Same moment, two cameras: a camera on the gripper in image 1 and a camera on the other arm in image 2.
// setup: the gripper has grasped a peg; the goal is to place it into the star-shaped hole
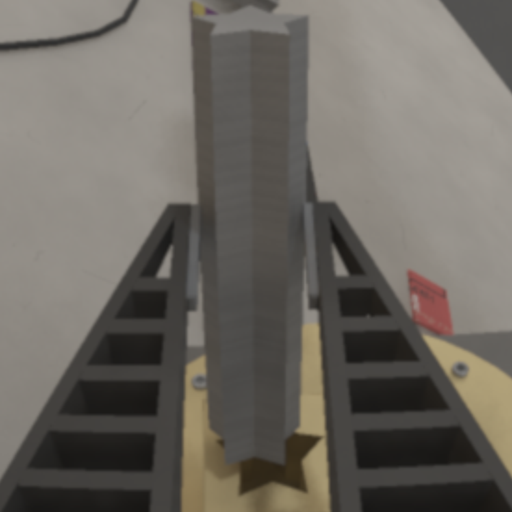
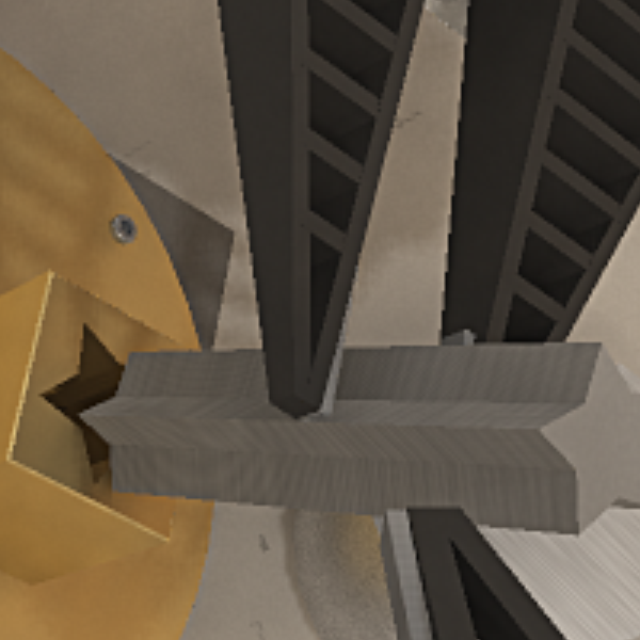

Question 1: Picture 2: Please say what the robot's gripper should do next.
Swing the peg's rear end 12 degrees toward the top of the picture and 12 degrees away from the viewer, pivoting on its leading end. Move the peg 4.2 mm toward the top of the picture and 1.0 mm toward the viewer. Then guide it straight in.
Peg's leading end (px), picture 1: (254, 438)
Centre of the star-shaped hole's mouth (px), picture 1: (270, 454)
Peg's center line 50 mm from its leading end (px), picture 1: (252, 243)
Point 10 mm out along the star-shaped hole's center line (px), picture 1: (271, 431)
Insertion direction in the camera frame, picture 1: [0.00, 0.73, 0.69]
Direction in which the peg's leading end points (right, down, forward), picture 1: [0.00, 0.90, 0.44]
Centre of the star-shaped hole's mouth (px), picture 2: (111, 406)
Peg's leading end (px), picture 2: (140, 424)
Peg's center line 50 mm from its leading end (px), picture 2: (354, 432)
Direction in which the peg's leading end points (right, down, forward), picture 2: [-0.50, -0.04, 0.86]
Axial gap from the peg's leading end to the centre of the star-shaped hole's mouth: 3.3 mm
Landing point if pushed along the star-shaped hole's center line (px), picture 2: (126, 430)
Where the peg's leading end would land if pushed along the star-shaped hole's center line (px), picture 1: (254, 445)
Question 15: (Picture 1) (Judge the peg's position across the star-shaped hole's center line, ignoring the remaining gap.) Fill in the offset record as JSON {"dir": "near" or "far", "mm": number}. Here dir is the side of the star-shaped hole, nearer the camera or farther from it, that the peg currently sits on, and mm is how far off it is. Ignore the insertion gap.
{"dir": "far", "mm": 2.3}
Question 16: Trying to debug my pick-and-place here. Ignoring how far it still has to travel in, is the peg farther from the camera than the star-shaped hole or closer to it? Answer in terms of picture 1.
Farther
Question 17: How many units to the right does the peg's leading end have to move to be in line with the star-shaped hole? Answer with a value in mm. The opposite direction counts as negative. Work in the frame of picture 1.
3.6
